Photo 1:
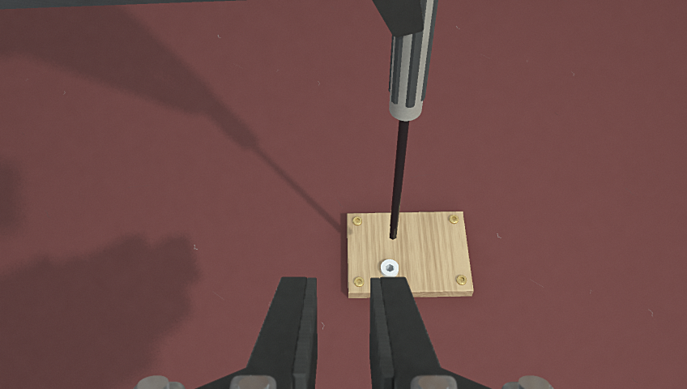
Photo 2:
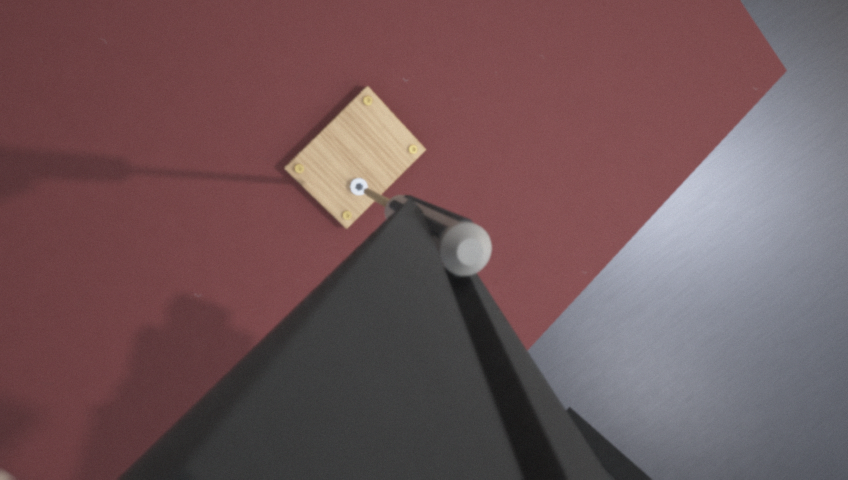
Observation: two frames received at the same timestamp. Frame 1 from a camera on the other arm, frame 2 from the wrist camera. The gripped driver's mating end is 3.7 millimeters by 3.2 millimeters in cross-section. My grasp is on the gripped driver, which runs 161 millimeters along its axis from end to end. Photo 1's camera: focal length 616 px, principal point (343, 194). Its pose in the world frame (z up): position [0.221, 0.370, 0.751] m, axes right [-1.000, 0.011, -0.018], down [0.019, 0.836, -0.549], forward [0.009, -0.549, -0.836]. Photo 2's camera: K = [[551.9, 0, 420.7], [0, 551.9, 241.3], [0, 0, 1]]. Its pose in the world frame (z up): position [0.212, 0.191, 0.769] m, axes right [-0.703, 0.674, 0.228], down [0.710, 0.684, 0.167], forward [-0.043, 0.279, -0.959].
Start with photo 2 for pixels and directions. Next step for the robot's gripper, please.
It's lined up and straight, so guide it straight in.
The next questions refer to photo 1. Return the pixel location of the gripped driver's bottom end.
(392, 236)
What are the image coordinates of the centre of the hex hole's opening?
(389, 267)
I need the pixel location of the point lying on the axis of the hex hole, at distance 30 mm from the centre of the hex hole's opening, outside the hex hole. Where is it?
(392, 238)
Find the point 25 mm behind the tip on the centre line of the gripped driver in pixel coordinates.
(395, 207)
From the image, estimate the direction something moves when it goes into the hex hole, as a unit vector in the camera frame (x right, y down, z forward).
[0.02, 0.55, 0.84]
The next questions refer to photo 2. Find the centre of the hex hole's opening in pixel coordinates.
(359, 186)
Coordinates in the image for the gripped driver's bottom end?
(366, 191)
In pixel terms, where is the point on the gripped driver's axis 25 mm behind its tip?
(374, 195)
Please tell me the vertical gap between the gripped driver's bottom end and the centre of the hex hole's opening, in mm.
31
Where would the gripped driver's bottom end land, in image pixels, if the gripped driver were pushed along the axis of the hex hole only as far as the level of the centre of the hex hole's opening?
(358, 186)
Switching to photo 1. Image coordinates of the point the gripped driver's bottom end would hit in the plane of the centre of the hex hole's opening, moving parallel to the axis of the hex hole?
(389, 267)
